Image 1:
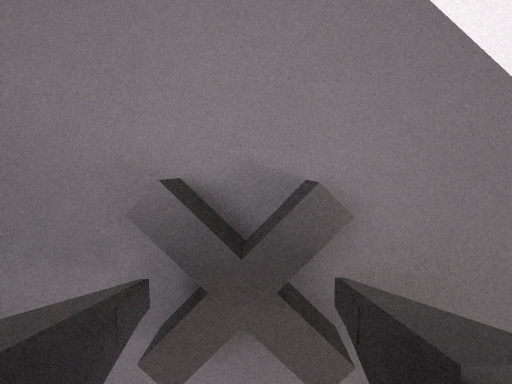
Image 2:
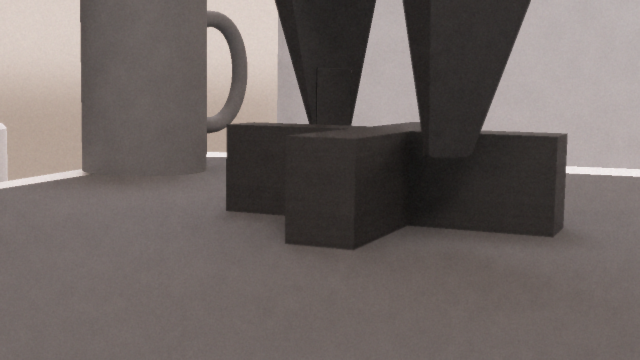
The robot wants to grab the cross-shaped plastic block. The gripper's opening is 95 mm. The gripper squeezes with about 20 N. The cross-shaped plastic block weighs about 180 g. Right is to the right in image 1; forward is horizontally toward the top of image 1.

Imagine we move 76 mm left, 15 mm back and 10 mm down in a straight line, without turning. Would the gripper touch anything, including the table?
Yes
